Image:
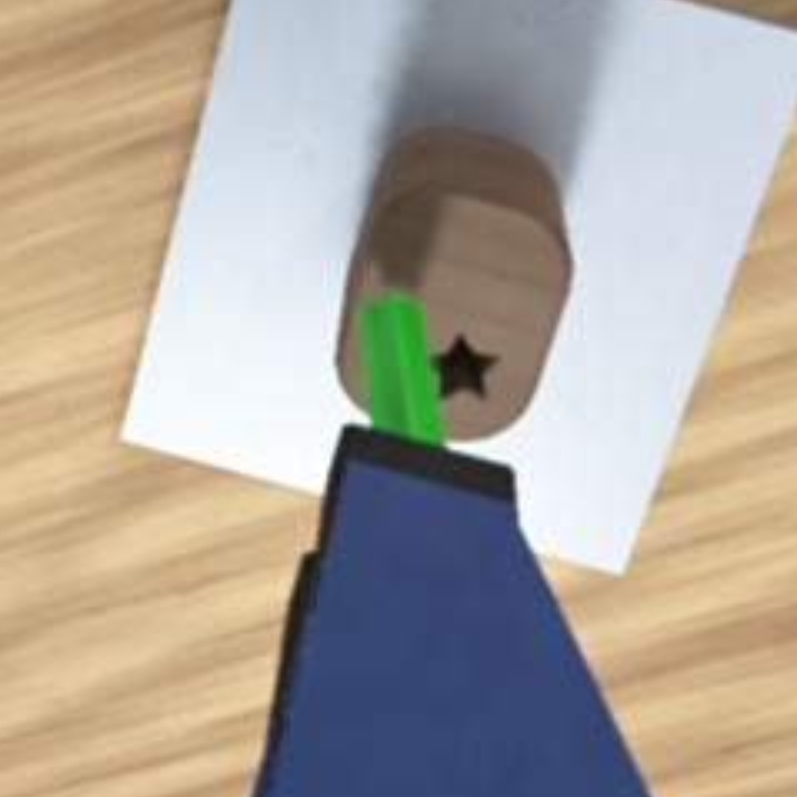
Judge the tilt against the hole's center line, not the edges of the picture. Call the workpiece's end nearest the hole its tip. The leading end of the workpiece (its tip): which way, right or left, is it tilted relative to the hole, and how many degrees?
Left, 6°
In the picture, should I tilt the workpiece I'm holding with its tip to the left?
No
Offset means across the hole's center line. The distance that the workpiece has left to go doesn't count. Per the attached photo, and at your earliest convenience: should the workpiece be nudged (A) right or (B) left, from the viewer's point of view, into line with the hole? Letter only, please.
A
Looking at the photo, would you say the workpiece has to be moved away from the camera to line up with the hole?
Yes
